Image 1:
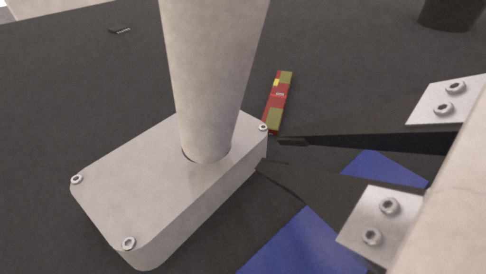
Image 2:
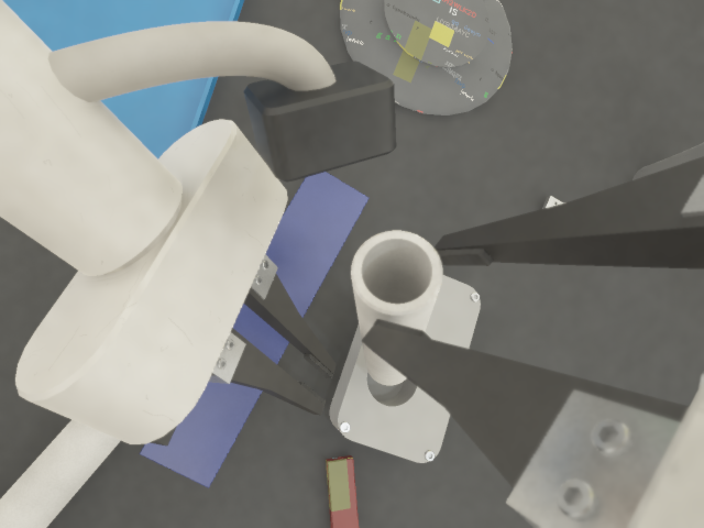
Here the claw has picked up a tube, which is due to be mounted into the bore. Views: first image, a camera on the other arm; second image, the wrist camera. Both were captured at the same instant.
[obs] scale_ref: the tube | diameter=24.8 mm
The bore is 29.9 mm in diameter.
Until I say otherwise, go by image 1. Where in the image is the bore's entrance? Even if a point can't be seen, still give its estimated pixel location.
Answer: (206, 144)

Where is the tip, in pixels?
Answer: (206, 141)

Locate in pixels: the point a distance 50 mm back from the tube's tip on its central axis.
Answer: (209, 76)

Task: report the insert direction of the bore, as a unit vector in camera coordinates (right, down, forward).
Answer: [0.01, 0.72, 0.70]

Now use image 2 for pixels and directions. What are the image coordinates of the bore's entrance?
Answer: (392, 378)

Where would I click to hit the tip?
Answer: (389, 361)

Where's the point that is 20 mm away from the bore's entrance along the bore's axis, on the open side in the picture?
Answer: (405, 382)

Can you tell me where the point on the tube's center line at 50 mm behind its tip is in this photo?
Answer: (391, 338)

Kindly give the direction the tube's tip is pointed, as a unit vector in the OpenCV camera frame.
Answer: [0.06, 0.39, 0.92]

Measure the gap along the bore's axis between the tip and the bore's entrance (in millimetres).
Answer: 14.3 mm

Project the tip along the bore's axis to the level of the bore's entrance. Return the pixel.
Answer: (381, 360)

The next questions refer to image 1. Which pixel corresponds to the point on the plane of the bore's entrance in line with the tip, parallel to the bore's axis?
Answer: (209, 159)

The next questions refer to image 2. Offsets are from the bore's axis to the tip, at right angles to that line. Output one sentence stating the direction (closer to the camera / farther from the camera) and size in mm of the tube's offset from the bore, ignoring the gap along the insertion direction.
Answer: The tube is 8.8 mm closer to the camera.

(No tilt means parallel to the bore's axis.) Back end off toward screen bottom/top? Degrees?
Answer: Toward screen top, 10°

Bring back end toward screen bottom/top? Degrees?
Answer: Toward screen bottom, 10°

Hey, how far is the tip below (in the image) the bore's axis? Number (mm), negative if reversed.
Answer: -8.4

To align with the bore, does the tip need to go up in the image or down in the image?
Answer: down

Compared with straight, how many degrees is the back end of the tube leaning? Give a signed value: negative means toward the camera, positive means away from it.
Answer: -19°

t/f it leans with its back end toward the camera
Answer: true
